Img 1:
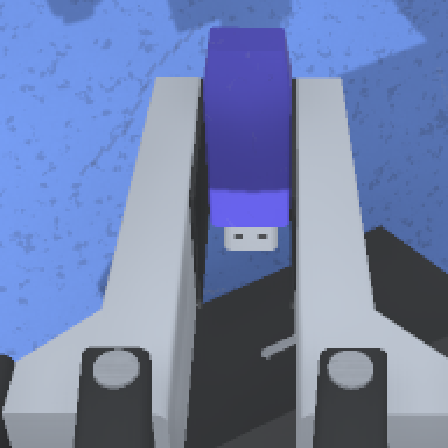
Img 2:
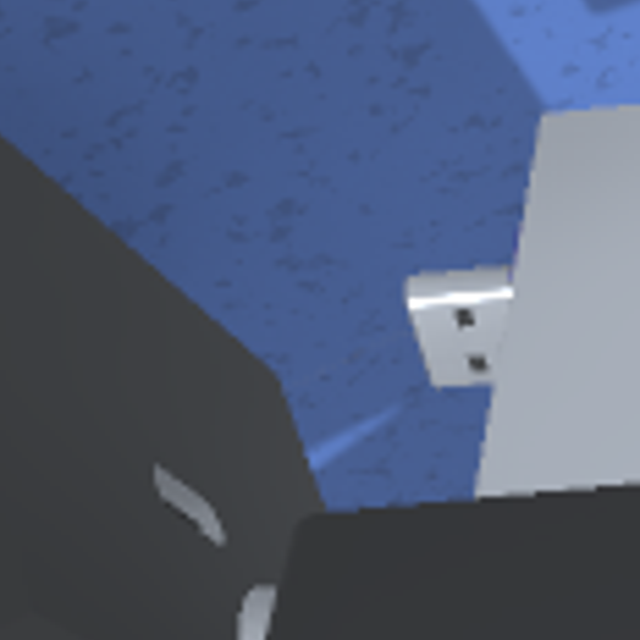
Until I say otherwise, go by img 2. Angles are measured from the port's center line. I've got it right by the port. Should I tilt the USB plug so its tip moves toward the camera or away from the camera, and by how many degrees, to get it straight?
Tip toward the camera, 4.8°
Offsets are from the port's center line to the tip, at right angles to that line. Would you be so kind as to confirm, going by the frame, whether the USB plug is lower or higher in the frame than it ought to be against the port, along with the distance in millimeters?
Higher, 3.3 mm
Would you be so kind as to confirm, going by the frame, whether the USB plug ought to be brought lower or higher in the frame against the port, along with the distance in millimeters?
Lower, 3.3 mm
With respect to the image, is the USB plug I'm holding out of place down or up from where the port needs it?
up
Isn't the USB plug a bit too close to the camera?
No
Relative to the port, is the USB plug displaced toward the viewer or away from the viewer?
Away from the viewer
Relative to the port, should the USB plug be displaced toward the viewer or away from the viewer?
Toward the viewer
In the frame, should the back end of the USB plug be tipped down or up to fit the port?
up
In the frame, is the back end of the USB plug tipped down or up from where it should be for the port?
down
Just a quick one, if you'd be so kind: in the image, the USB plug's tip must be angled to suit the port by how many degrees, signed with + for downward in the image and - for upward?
+20.1°
